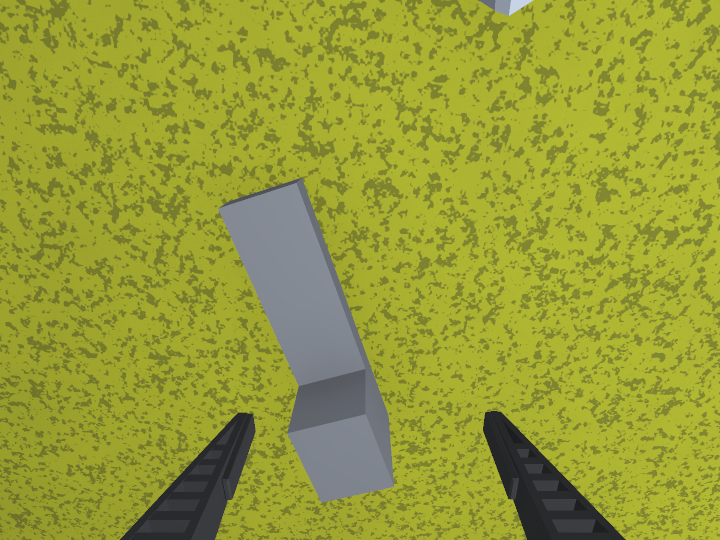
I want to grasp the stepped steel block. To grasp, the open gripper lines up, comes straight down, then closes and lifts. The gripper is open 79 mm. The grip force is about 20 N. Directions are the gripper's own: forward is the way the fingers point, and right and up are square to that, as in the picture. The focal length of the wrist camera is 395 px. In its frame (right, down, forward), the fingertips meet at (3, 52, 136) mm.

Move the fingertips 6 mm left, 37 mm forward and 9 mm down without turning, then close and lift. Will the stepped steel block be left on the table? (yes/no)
yes

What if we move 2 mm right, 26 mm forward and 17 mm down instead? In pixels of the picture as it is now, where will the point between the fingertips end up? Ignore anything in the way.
(374, 408)

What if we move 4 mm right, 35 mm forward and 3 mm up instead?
(377, 355)
